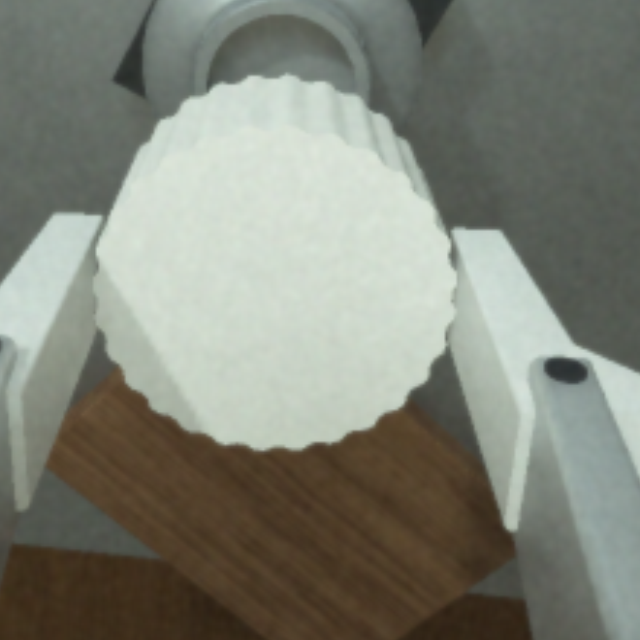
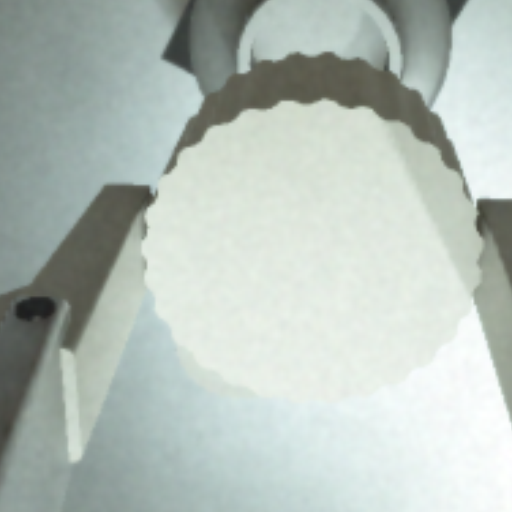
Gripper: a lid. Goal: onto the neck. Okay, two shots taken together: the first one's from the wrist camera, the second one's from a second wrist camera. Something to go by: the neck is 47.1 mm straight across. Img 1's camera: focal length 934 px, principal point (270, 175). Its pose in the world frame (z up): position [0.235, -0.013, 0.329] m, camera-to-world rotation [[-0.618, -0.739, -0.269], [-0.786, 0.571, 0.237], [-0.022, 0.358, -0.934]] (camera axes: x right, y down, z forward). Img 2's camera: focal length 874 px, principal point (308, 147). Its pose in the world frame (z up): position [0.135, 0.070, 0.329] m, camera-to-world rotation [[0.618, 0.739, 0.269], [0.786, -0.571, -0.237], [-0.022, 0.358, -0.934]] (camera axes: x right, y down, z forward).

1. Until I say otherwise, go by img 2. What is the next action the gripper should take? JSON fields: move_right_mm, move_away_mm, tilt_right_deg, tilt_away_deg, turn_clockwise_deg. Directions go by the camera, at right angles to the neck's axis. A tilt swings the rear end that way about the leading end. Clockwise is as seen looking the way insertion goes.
{"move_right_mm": 0.0, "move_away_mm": -0.1, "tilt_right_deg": 0, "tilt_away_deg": 0, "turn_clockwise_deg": 0}
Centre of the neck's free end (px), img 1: (281, 88)
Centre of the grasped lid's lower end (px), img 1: (275, 224)
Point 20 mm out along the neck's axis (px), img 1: (280, 111)
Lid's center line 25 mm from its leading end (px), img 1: (274, 293)
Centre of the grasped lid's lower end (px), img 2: (315, 191)
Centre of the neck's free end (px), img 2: (319, 64)
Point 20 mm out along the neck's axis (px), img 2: (318, 85)
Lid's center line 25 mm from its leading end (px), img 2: (311, 256)
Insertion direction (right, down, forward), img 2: [0.02, -0.36, 0.93]
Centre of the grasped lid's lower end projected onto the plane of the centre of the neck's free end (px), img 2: (319, 64)
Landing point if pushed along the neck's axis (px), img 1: (281, 87)
